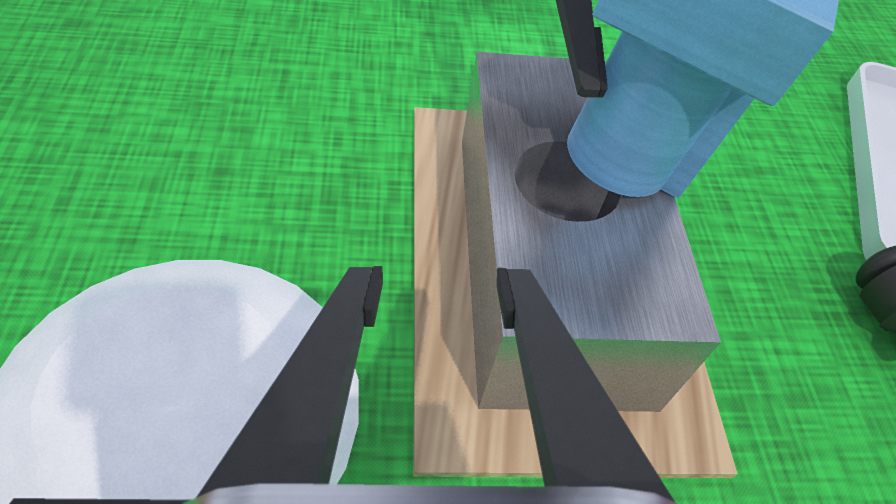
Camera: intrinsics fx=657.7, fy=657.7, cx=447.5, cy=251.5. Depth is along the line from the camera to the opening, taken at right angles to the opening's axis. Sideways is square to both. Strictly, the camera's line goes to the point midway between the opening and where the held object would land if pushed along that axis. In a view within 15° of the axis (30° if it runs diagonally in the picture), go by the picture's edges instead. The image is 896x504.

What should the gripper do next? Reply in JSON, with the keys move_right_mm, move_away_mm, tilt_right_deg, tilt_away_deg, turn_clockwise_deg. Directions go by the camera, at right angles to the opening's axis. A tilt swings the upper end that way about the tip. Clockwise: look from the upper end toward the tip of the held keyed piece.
{"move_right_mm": -12.2, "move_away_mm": -15.1, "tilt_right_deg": -7, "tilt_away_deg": -4, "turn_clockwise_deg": -29}

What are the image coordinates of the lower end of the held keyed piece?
(617, 156)

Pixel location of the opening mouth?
(568, 179)

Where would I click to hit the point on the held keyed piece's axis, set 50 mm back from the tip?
(695, 28)

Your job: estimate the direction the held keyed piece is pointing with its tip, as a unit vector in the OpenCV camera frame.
[-0.24, 0.60, 0.76]

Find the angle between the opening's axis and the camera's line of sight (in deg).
47°

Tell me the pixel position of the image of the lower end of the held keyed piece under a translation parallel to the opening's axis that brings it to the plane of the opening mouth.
(614, 163)
